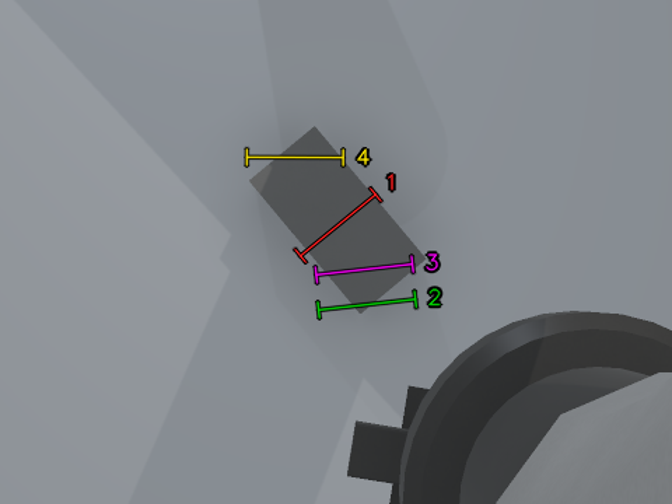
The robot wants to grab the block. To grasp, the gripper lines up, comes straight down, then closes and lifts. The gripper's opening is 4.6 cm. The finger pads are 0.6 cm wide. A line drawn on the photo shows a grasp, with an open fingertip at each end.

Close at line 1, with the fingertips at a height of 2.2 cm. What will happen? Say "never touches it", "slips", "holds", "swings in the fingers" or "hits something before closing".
holds
